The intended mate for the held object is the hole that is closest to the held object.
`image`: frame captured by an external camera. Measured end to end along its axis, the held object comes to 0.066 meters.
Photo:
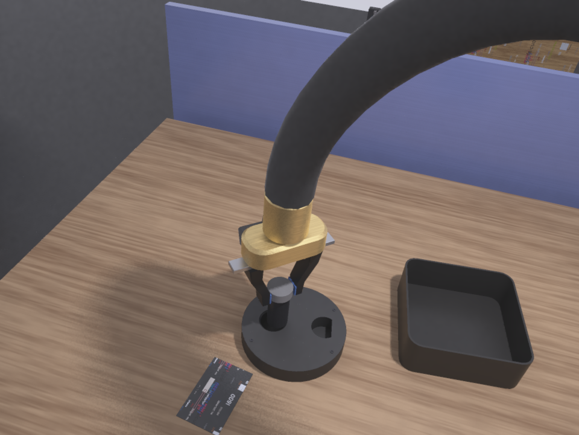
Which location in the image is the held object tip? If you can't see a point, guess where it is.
(277, 320)

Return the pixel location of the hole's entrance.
(273, 320)

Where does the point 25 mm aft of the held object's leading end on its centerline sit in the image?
(278, 307)

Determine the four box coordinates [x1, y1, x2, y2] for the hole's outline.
[260, 310, 285, 330]

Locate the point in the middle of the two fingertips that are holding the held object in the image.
(279, 294)

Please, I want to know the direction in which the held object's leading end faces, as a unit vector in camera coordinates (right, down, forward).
[-0.07, 0.77, 0.63]

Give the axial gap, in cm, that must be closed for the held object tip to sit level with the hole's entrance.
0.02 cm

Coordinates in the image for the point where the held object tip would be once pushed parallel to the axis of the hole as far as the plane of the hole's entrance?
(277, 320)

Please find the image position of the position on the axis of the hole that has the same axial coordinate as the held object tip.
(273, 320)
